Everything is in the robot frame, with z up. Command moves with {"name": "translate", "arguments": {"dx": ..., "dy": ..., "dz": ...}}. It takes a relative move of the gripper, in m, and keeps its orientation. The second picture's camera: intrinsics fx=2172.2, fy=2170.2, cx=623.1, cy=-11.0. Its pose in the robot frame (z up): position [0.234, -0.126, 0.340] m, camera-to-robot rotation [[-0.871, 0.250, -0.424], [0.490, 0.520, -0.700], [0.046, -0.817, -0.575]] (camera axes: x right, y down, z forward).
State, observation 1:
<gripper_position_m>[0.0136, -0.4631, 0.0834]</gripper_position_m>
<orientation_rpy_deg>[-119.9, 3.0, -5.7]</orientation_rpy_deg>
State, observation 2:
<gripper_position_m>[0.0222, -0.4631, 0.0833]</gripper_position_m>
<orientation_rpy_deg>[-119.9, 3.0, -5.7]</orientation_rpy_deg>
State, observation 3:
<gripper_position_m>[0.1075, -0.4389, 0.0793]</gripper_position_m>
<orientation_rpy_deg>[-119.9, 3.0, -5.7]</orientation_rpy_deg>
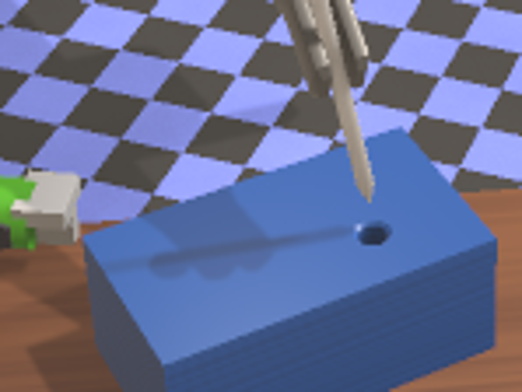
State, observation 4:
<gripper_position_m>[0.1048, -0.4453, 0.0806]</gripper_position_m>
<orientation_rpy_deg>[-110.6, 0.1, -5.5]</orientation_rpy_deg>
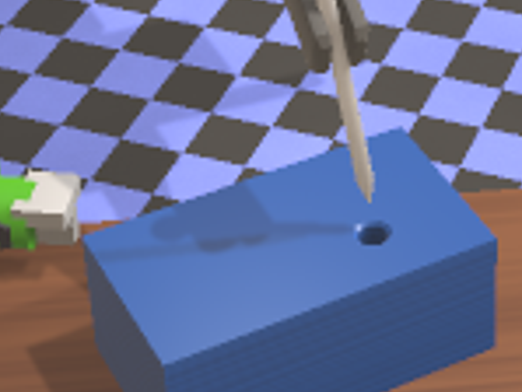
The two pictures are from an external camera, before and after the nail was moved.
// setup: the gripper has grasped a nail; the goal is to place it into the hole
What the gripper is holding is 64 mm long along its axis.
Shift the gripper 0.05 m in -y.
{"name": "translate", "arguments": {"dx": 0.0000, "dy": -0.0500, "dz": 0.0000}}
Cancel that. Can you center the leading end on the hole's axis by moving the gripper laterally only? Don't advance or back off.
{"name": "translate", "arguments": {"dx": 0.0001, "dy": 0.0013, "dz": 0.0000}}
